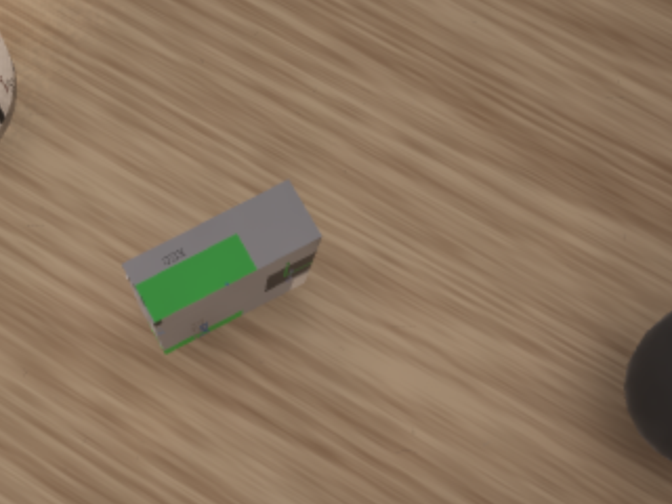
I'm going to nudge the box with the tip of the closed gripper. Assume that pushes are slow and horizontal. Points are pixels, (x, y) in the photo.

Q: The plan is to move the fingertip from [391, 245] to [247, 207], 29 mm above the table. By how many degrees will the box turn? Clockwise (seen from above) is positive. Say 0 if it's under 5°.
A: -28

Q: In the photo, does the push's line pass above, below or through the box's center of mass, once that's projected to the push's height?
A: Above it

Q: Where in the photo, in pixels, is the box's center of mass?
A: [222, 274]
